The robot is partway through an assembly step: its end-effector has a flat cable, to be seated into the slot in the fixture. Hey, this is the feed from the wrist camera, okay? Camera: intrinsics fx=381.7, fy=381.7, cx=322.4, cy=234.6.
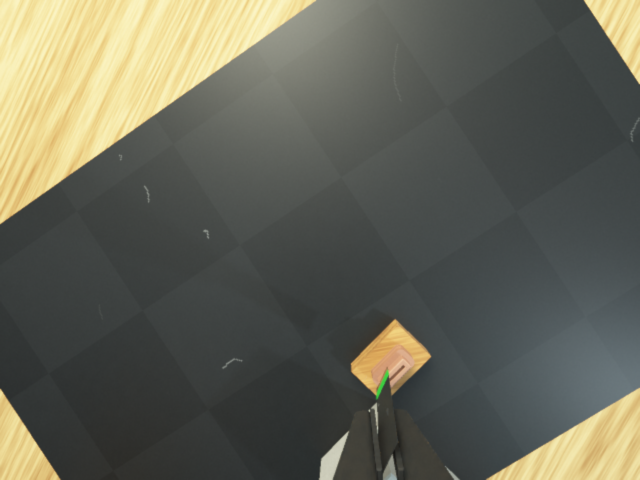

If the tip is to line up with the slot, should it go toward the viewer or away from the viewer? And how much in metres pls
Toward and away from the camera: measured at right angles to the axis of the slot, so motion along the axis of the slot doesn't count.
away, 0.0027 m
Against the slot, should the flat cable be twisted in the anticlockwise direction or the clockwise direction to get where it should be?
clockwise
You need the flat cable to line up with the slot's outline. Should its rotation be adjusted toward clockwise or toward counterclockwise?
It should be adjusted toward clockwise.
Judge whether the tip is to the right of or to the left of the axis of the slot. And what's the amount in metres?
left, 0.0050 m
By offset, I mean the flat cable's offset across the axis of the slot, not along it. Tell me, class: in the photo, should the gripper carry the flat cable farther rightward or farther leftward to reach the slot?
It should carry it farther rightward.
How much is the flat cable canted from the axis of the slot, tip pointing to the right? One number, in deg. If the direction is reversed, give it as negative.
+3.0
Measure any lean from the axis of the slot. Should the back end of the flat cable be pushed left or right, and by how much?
Right, 3.0°
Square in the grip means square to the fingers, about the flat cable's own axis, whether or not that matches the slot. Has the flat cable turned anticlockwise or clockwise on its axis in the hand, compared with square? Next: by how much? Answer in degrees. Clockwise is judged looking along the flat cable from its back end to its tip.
clockwise, 29.0 degrees
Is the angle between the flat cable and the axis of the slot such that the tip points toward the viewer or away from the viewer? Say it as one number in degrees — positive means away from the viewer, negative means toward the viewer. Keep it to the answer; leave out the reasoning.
+5.3
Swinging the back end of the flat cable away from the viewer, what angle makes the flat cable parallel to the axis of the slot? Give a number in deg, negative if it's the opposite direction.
+5.3
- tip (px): [382, 378]
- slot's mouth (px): [395, 375]
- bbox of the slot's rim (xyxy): [385, 365, 405, 385]
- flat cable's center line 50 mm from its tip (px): [387, 446]
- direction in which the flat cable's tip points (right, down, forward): [0.13, 0.04, 0.99]
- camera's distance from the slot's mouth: 16.0 cm
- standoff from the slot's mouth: 0.0055 m
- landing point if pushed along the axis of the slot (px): [380, 372]
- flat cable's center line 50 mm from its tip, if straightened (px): [403, 462]
